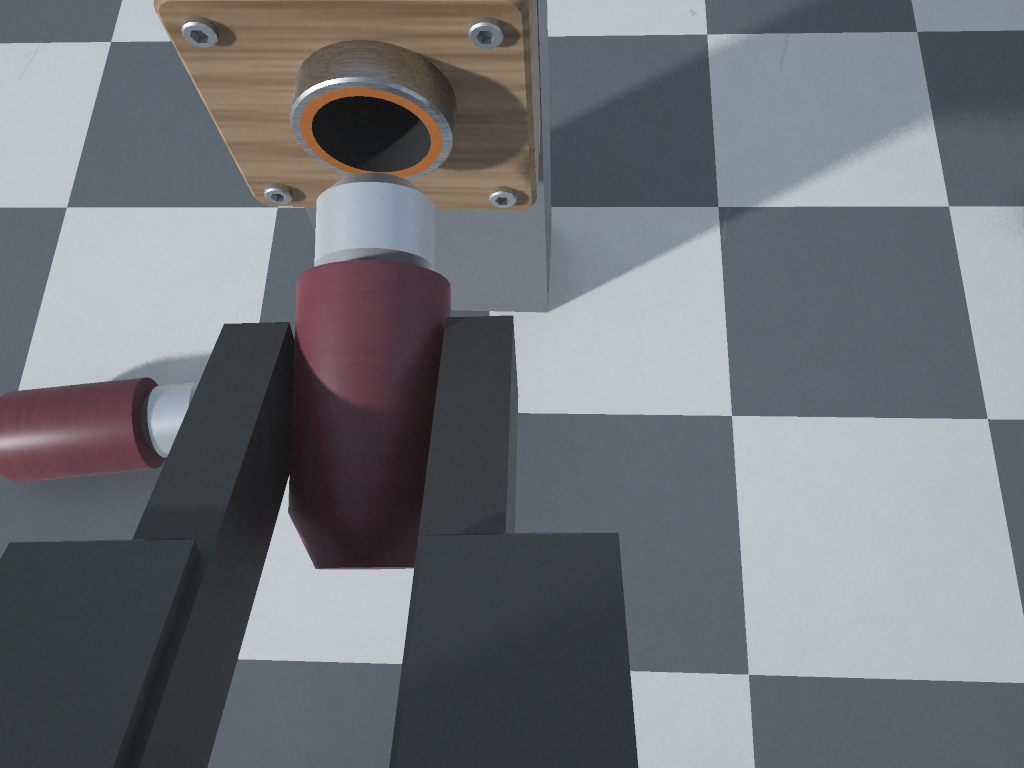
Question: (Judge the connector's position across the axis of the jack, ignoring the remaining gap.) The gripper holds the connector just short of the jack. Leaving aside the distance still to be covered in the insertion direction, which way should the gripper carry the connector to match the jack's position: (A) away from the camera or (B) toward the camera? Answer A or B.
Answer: B
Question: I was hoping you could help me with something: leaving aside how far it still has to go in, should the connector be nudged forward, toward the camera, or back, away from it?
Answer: forward
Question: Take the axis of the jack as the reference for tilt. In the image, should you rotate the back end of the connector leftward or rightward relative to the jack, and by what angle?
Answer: Leftward, 6°
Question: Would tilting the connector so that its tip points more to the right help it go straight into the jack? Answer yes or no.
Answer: yes
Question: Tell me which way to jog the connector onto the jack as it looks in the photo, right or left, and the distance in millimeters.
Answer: Left, 1.7 millimeters
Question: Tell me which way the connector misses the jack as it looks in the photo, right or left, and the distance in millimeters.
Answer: Right, 1.7 millimeters
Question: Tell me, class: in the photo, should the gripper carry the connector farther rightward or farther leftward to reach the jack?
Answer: It should carry it farther leftward.
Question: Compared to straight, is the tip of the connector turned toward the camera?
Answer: Yes
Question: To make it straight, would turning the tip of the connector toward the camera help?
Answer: No
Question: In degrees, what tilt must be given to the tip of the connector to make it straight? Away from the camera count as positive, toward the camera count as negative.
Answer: +10°
